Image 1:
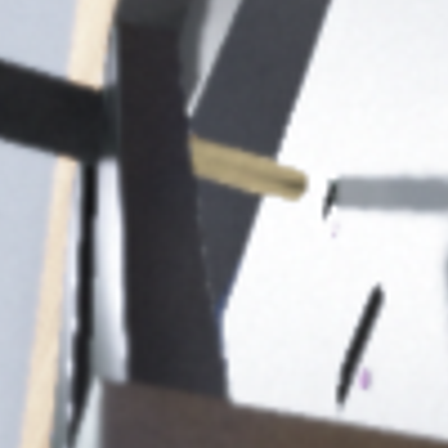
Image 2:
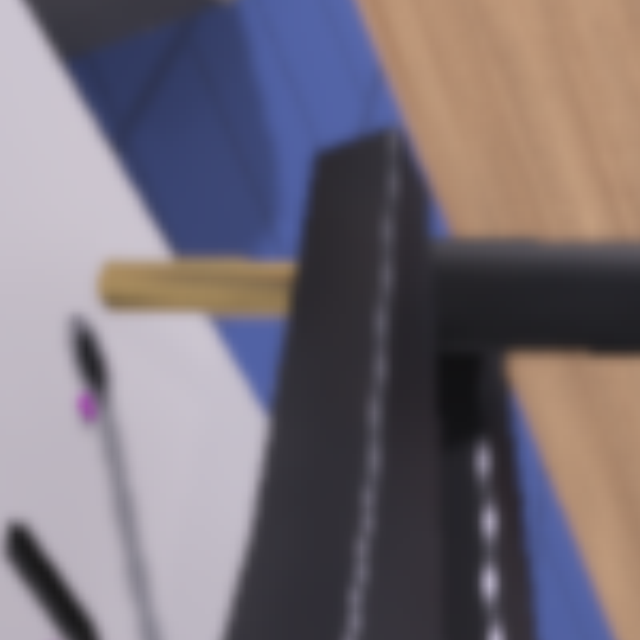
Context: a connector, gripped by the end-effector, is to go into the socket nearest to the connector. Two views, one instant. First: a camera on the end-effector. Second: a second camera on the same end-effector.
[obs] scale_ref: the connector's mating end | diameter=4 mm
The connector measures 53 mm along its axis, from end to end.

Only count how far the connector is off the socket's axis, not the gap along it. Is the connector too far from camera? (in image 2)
Yes

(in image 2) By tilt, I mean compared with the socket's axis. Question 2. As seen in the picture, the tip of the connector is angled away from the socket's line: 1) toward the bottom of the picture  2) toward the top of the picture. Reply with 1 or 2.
2

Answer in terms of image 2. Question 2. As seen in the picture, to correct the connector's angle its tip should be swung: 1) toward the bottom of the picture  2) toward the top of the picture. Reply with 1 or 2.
1

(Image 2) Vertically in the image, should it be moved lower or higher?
Lower

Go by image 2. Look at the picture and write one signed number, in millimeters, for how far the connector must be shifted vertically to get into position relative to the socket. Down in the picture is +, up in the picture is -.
+4.9 mm

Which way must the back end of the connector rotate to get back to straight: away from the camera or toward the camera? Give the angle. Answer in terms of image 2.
Away from the camera, 3°

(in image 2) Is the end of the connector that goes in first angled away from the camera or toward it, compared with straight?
away
